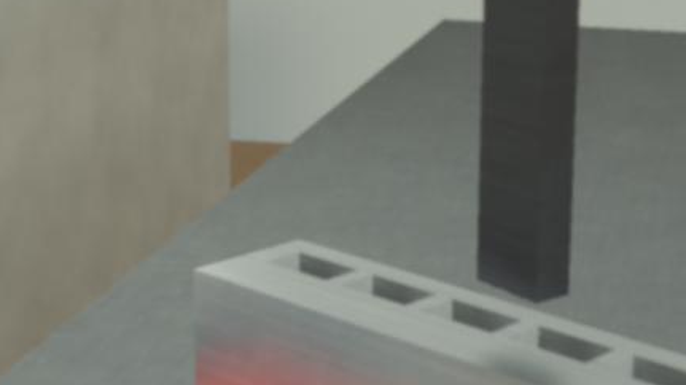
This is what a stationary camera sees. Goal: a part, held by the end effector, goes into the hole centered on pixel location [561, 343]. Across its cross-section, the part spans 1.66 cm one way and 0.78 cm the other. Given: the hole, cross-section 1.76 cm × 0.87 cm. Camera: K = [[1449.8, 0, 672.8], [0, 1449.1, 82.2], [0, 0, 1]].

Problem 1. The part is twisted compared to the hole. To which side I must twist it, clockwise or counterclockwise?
Counterclockwise

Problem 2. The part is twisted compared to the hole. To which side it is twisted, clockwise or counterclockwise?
Clockwise

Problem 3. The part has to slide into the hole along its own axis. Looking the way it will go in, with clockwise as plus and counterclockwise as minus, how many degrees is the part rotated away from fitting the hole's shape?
+10°

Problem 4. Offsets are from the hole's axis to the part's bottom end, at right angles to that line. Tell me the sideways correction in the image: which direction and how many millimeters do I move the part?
Right, 7 mm

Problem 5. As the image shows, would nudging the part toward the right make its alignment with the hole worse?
No

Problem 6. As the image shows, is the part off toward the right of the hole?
No

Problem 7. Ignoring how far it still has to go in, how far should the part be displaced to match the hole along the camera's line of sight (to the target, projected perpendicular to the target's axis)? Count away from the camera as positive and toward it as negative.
-6 mm

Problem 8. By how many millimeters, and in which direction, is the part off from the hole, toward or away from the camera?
6 mm away from the camera
